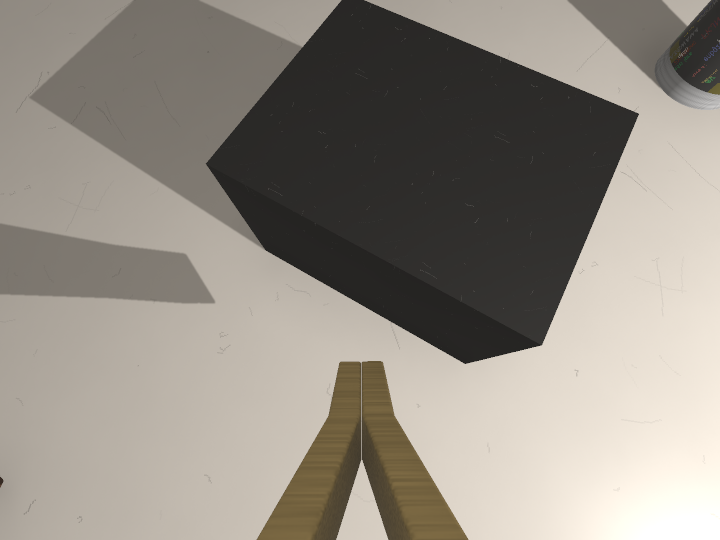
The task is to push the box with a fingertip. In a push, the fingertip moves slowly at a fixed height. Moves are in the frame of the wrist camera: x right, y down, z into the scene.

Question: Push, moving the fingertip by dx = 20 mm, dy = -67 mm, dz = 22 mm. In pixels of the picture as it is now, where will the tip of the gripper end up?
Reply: (402, 226)

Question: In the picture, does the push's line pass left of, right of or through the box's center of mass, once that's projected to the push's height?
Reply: Through it

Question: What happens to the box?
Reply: It slides along with almost no turn.
